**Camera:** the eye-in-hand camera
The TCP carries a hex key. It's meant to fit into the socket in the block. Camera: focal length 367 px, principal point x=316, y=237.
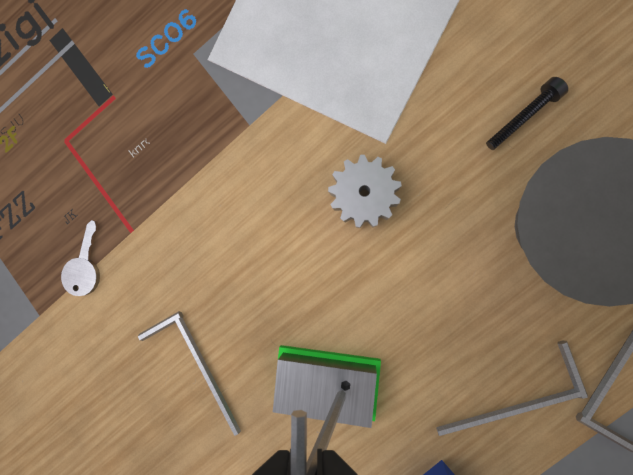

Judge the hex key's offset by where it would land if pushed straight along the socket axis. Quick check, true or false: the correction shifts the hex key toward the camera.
True
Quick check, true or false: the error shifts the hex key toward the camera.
False
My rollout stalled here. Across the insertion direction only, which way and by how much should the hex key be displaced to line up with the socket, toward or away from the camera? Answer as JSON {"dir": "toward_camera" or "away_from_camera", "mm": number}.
{"dir": "toward_camera", "mm": 3.1}
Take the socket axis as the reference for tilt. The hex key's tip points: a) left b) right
b
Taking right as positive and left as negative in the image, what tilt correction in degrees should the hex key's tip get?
-6°
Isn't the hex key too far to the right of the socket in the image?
No
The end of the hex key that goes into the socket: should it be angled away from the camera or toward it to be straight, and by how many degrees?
Away from the camera, 2°
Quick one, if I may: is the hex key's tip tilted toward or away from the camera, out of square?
Toward
